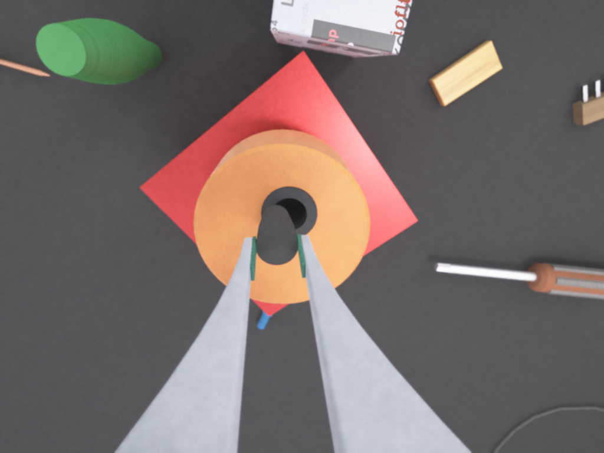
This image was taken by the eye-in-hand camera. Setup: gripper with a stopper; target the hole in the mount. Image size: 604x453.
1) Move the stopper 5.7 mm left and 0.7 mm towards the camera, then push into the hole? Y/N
No. That move goes the wrong way. Tilt the stopper's back end 3° left, pivoting on its tip. Move the stopper 5.7 mm right and 0.7 mm towards the camera. Then push it straight in.
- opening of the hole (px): [289, 214]
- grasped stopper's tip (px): [275, 217]
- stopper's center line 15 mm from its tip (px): [276, 232]
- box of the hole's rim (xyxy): [271, 198, 307, 230]
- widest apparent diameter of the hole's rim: 35 px
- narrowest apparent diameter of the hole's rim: 32 px
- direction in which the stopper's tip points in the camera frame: [-0.08, -0.41, 0.91]
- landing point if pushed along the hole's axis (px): [275, 215]
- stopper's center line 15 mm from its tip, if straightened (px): [274, 232]
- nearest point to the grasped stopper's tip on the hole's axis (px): [289, 215]
